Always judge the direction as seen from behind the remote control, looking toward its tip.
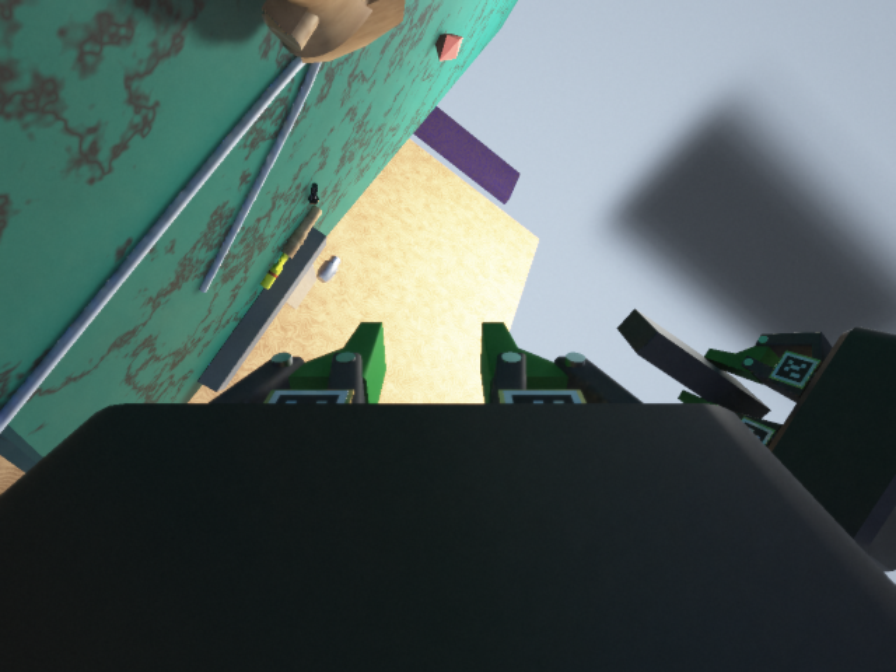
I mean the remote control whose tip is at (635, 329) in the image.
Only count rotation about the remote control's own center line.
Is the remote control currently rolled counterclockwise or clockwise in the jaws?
counterclockwise

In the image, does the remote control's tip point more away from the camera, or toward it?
toward

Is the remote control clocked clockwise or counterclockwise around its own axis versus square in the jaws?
counterclockwise
